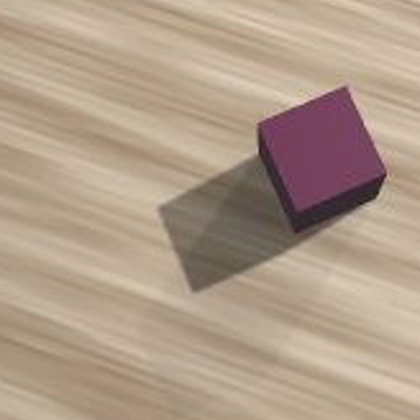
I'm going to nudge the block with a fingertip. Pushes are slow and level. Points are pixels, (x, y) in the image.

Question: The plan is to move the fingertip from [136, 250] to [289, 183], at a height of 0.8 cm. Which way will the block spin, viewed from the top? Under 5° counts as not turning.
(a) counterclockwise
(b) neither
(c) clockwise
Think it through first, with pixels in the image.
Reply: In the image, it goes mostly right.
The center of mass is at [319, 162]. Projected to the push's height, it's at [318, 169].
The push's line passes through the center of mass.
Pushing right, through the center of mass, slides it with almost no turn.
Answer: b
